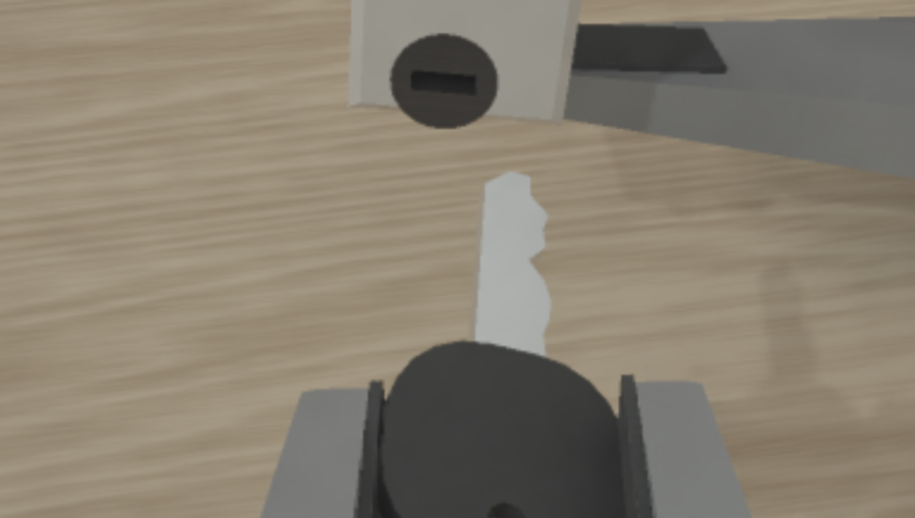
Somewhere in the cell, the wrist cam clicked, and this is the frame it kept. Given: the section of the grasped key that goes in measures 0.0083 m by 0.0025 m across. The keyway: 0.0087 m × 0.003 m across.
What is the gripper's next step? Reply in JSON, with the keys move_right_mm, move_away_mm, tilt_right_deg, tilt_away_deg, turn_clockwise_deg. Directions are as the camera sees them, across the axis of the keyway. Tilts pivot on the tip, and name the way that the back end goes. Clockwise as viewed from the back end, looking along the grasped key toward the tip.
{"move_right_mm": -9.2, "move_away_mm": -2.0, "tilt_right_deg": 3, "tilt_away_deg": -12, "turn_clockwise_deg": -13}

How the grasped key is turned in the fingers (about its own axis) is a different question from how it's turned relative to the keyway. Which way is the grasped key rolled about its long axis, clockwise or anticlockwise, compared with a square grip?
Clockwise

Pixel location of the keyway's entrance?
[444, 82]

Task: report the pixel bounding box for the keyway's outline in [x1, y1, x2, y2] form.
[410, 69, 478, 95]

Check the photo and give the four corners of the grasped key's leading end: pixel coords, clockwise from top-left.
[510, 171], [529, 176], [522, 190], [503, 184]

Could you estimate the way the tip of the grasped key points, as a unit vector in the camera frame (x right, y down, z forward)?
[0.02, -0.74, 0.67]

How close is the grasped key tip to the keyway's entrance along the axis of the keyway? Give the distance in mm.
20.0 mm

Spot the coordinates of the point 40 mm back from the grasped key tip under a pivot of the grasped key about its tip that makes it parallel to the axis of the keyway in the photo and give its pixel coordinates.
[525, 420]

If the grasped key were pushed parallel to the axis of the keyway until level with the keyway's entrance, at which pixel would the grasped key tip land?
[513, 97]

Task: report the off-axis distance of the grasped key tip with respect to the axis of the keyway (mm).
9.4 mm
